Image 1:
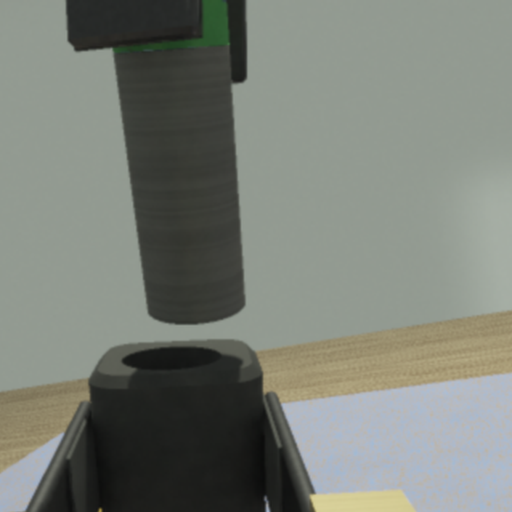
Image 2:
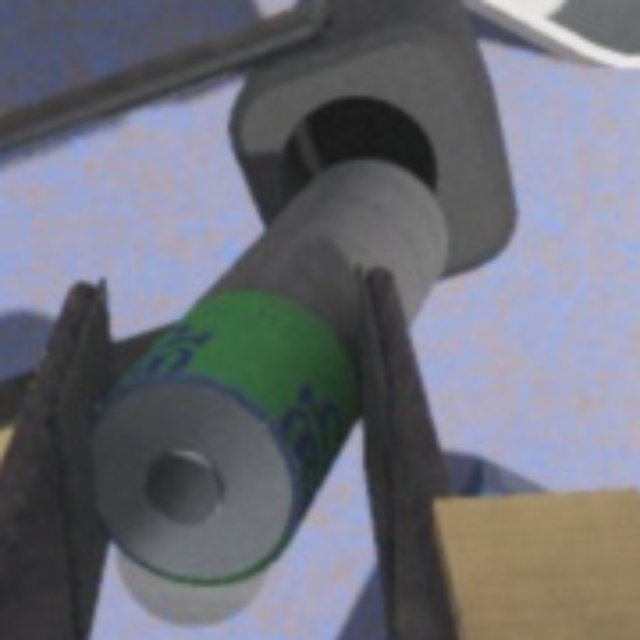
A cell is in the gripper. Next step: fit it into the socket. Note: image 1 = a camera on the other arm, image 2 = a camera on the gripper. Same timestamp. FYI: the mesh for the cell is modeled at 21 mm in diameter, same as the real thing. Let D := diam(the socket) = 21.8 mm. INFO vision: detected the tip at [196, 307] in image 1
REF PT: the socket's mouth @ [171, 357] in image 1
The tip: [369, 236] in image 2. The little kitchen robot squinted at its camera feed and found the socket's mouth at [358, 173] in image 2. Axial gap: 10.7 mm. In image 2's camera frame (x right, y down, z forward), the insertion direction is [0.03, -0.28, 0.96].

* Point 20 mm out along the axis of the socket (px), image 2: [351, 214]
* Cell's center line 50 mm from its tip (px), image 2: [255, 391]
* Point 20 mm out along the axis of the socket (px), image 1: [166, 265]

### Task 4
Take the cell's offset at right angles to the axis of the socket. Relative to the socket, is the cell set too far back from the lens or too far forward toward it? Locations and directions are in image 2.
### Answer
Too far back from the lens, 5.3 mm.

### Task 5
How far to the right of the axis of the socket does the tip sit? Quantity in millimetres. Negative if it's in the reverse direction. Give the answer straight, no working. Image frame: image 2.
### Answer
2.8

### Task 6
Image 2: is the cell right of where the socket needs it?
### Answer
yes

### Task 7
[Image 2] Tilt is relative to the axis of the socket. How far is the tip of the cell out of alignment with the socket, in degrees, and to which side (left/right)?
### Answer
11 degrees, right
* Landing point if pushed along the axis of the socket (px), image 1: [199, 356]
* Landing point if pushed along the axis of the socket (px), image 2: [372, 213]
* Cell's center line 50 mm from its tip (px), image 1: [171, 47]

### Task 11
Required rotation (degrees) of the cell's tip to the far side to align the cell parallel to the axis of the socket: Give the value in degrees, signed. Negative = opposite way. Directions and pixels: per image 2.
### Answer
3

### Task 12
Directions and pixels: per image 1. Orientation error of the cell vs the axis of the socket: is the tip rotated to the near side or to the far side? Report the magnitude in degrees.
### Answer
Far side, 11°
